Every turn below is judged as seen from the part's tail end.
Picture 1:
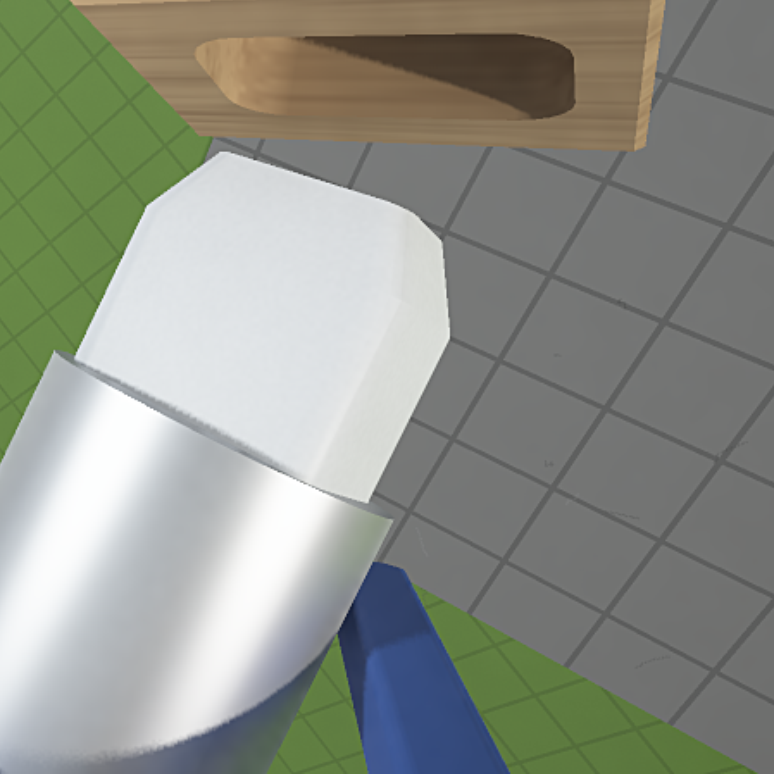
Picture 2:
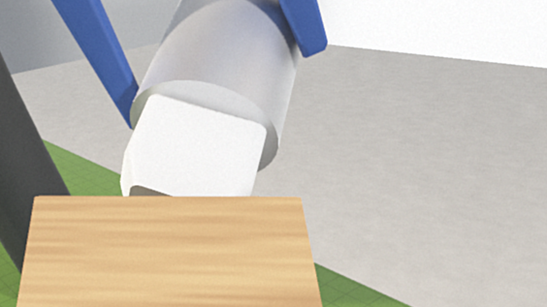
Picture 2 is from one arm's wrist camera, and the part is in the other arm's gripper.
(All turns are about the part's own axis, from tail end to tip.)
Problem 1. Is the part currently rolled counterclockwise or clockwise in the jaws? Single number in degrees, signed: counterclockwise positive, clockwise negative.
32
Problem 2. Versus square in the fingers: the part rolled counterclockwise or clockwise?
counterclockwise
